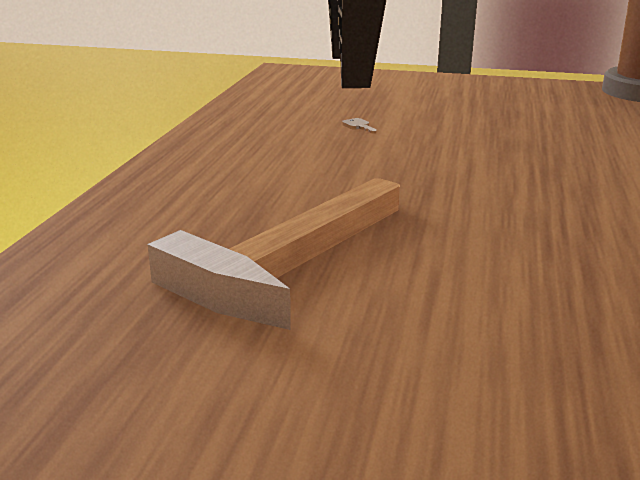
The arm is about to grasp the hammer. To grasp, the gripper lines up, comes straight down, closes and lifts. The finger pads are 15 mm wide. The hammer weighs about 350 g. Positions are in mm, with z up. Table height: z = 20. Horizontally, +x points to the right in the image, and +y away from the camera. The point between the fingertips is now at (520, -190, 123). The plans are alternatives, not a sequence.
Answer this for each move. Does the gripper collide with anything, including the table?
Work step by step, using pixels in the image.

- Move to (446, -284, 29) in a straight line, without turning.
Path of the gripper's tip: (349, 71) to (209, 291)
Height above the table: 103 mm to 9 mm
After 150 mm, a finger hits the hammer at (199, 237).
Answer: Yes.

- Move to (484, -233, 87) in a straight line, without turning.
Path of the gripper's tip: (349, 71) to (284, 153)
Height above the table: 103 mm to 67 mm
Nothing is in the way.
Answer: No.

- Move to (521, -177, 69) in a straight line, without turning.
Path of the gripper's tip: (349, 71) to (348, 152)
Height above the table: 103 mm to 49 mm
Nothing is in the way.
Answer: No.
